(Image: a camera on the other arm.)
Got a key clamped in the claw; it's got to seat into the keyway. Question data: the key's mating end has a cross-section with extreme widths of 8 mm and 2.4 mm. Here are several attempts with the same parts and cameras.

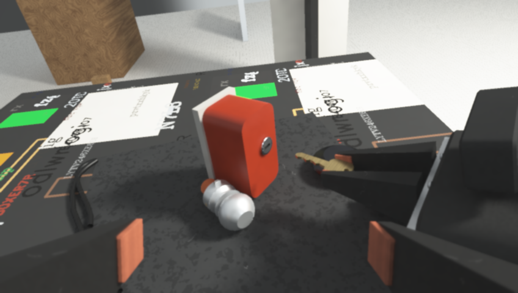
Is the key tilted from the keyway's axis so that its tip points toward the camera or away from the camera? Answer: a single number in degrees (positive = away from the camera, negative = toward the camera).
0
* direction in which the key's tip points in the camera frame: [-0.81, -0.28, 0.52]

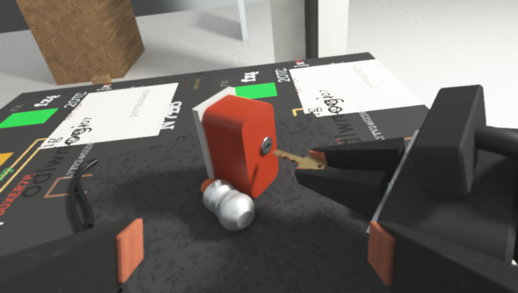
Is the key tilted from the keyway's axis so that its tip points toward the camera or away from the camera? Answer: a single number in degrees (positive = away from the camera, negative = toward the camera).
3
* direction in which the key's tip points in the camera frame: [-0.78, -0.26, 0.57]

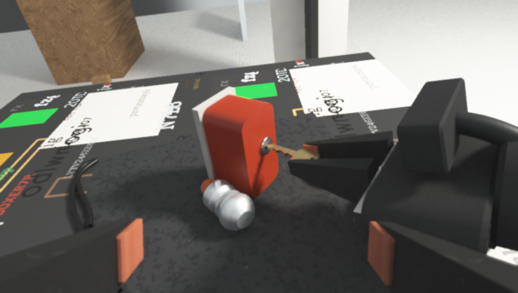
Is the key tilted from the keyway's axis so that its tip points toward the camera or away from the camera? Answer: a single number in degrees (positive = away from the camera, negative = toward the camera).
0
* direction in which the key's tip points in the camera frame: [-0.81, -0.26, 0.53]

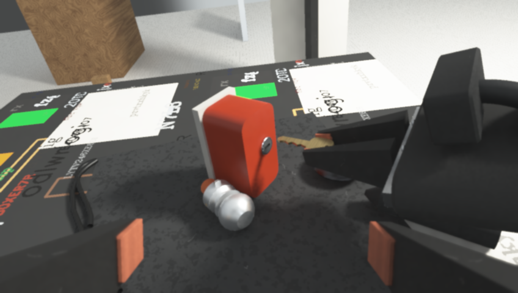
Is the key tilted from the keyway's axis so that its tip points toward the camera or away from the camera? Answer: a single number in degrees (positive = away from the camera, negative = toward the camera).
-1
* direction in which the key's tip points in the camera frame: [-0.84, -0.18, 0.51]

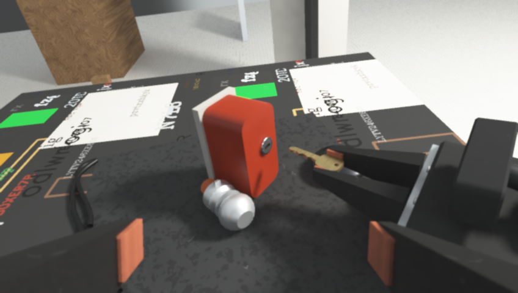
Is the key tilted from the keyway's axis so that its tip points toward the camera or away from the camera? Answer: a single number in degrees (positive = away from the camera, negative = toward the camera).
1
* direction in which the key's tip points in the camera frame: [-0.78, -0.31, 0.54]

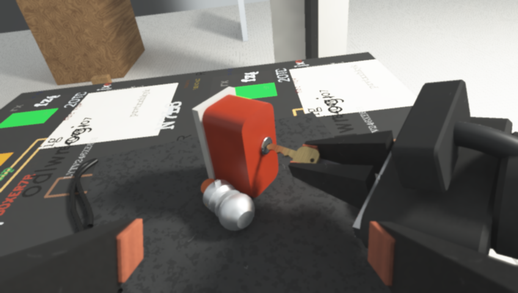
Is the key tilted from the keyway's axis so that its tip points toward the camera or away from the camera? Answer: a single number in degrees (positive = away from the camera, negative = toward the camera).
0
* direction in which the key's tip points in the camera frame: [-0.80, -0.26, 0.54]

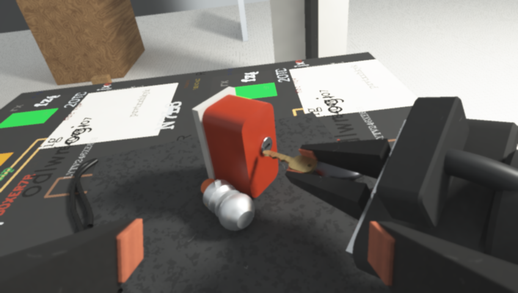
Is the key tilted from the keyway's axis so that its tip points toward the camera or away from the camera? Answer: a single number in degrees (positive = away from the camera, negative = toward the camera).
-1
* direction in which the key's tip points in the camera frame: [-0.82, -0.25, 0.52]

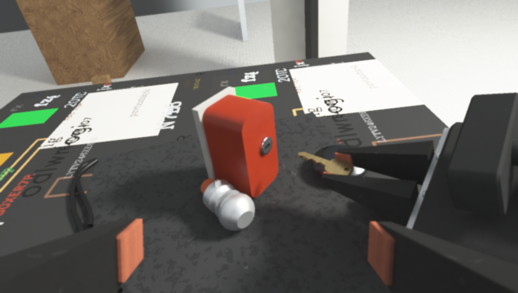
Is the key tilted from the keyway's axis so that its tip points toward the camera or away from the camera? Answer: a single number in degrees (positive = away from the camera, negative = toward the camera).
3
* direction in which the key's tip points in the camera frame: [-0.77, -0.29, 0.57]
